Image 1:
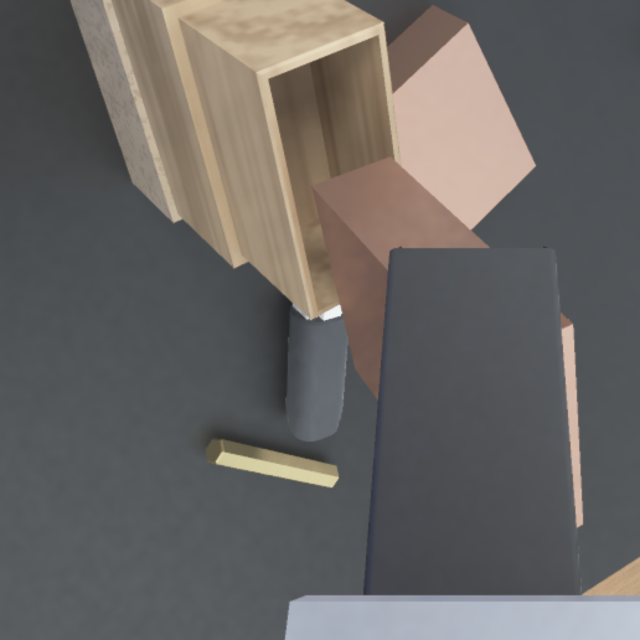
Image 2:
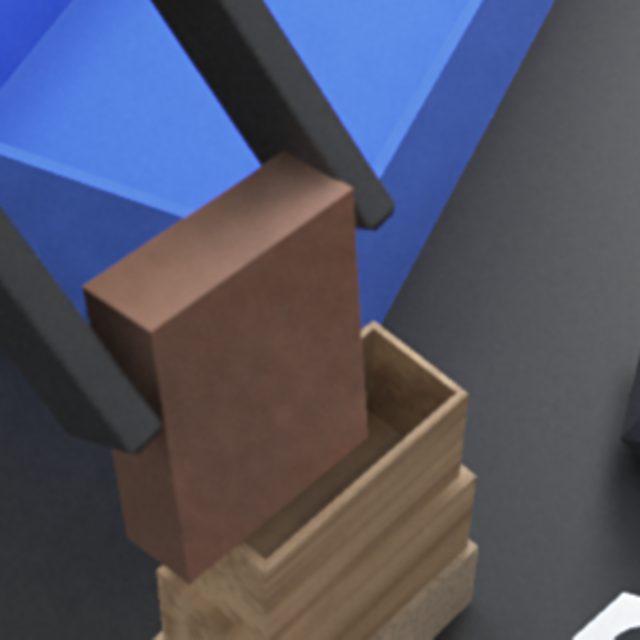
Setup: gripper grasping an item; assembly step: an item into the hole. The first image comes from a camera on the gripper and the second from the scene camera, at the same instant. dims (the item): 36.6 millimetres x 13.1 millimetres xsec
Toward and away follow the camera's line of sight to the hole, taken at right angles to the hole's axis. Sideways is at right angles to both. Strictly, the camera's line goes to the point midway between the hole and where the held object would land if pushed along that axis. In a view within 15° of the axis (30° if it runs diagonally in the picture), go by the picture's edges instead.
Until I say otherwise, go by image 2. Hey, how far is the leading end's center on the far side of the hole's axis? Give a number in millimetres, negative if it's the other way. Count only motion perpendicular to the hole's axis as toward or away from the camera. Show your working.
Image 2: leading end at (251, 486), hole at (322, 438)
Image 1: leading end at (371, 269), hole at (346, 182)
Let g be the gap along the axis, d the offset away from image 2's camera, and s the offset to the right in image 2
s ≈ -10.7 mm
In image 2 it looks -7.0 mm out along the axis: 0.56 g + 0.83 d + 0.03 s = -7.0
In image 1 it looks 11.5 mm out along the axis: 0.67 g - 0.73 d - 0.13 s = 11.5
Solving: g = 3.6 mm, d = -10.5 mm
So: -10.5
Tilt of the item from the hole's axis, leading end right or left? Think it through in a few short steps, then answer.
Leading end at (251, 486)
30 mm back along its center line: (233, 340)
If it were straight, that would be at (247, 364)
The difference has a component of 14.2 px left
At about 7.33 px/mm, that's 14.2 / 7.33 = 1.9 mm
Its back end leans asin(1.9 / 30) = 4° that way, so its leading end points right
So: Right
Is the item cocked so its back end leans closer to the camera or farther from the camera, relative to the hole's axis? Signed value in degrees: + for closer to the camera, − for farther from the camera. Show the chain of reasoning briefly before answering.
Leading end at (251, 486)
30 mm back along its center line: (233, 340)
If it were straight, that would be at (247, 364)
The difference has a component of 26.5 px farther from the camera
At about 5.85 px/mm, that's 26.5 / 5.85 = 4.5 mm
Its back end leans asin(4.5 / 30) = 9° that way, so its leading end points closer to the camera
So: -9
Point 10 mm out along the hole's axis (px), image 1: (383, 210)
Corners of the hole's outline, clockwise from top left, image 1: (267, 78), (378, 34), (408, 263), (317, 311)
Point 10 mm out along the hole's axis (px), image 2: (323, 400)
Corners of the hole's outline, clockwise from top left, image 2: (180, 486), (373, 328), (457, 392), (265, 560)
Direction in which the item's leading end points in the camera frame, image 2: [0.00, 0.79, 0.62]
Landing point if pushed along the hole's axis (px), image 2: (251, 499)
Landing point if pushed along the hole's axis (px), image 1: (359, 259)
